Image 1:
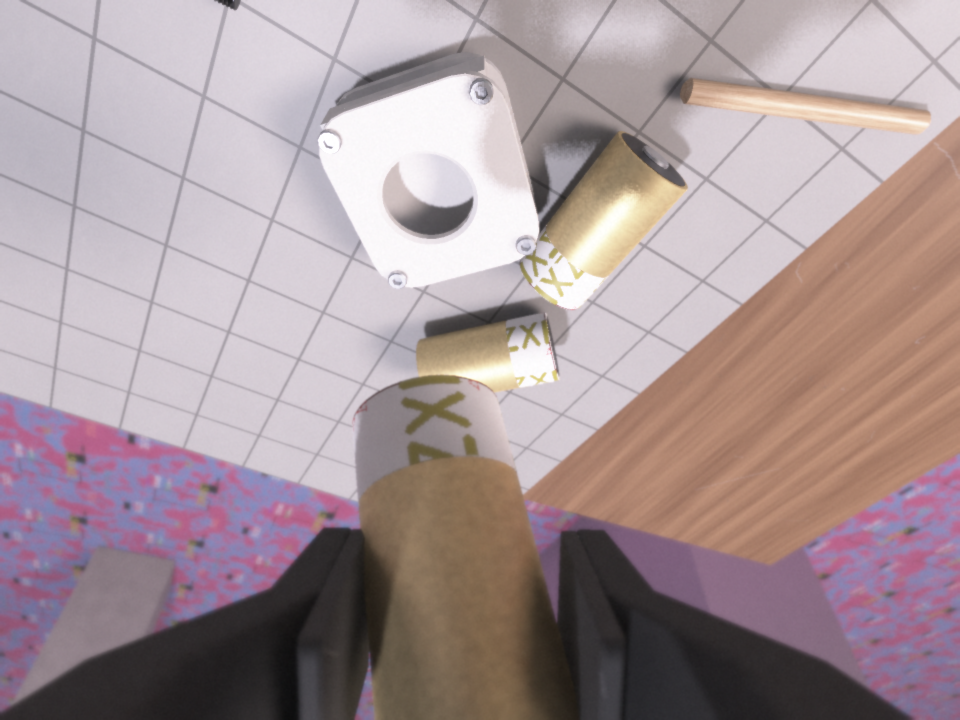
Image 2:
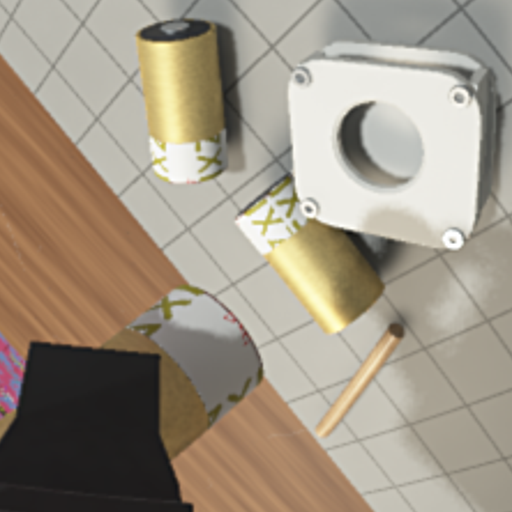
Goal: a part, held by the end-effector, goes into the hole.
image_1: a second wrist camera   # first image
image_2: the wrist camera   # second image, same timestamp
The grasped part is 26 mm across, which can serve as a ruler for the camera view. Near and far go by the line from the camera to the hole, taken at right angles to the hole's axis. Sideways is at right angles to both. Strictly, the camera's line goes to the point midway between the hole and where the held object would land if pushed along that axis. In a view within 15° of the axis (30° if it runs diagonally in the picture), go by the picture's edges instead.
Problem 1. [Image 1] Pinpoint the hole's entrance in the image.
(427, 200)
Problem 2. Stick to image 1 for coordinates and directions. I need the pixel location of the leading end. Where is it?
(426, 416)
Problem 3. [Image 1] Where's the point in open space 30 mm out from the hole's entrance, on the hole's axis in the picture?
(420, 256)
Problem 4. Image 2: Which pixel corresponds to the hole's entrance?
(378, 147)
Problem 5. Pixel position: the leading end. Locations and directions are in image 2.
(217, 336)
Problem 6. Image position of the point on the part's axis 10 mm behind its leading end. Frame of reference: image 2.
(181, 366)
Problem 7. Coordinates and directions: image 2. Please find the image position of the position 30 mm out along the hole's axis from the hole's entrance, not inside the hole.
(334, 196)
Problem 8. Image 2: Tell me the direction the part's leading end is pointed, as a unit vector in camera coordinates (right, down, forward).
[0.77, -0.51, 0.39]
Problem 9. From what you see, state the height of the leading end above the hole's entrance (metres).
0.0829 m
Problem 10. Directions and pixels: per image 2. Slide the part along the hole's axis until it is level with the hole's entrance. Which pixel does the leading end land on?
(373, 163)
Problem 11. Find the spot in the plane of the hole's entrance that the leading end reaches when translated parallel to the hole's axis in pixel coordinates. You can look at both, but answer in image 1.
(445, 199)
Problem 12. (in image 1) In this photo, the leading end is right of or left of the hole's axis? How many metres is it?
Right, 0.0051 m
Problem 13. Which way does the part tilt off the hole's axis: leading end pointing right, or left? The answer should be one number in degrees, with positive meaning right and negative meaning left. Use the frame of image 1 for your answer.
-13
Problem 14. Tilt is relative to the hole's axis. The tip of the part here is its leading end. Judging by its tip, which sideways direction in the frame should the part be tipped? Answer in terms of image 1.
Right
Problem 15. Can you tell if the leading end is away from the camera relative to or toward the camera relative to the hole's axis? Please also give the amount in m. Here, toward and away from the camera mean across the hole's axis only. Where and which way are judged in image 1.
Toward, 0.0010 m
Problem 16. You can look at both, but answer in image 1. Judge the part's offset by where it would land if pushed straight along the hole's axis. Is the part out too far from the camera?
No
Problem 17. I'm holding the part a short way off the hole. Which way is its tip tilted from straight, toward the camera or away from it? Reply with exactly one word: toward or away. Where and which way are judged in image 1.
toward
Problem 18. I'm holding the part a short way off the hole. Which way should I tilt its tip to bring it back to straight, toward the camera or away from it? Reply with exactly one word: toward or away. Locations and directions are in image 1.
away
